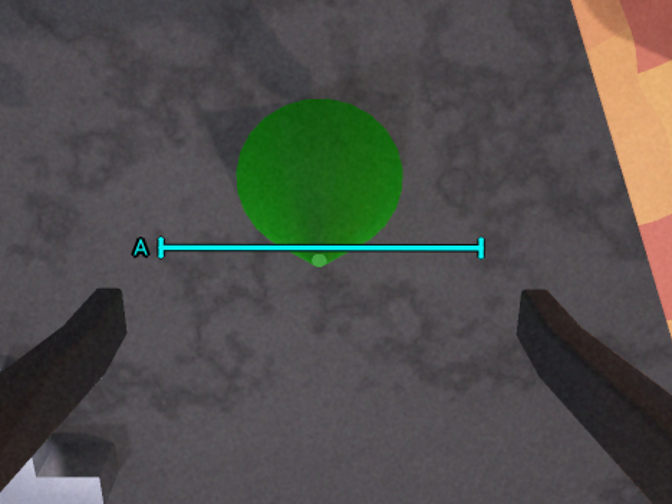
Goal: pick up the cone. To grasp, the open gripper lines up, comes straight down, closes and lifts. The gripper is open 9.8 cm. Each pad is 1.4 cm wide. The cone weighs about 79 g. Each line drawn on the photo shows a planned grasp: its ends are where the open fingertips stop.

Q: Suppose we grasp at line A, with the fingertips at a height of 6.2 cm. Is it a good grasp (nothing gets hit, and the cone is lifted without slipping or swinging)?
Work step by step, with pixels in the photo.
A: Open fingertips: (160, 247) and (481, 248)
Way in: clear.
The fingers overlap it by 0.8 cm from their tips.
Width at the pads: 1.0 cm
Once gripped, the pads press on it about 25° from head-on.
Weight: about 79 g
Center of mass: (319, 197), 0.0 cm horizontally from the middle of where it's gripped
The pads can hold that.
Answer: Yes.
